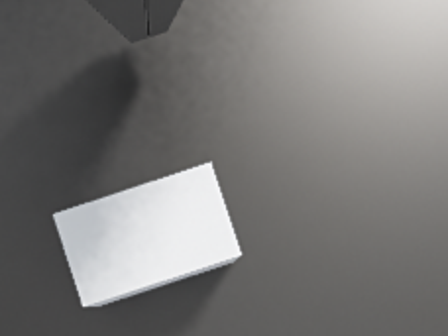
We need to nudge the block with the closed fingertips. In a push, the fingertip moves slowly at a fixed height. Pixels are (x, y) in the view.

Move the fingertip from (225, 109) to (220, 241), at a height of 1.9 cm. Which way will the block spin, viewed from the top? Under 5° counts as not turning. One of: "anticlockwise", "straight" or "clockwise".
clockwise
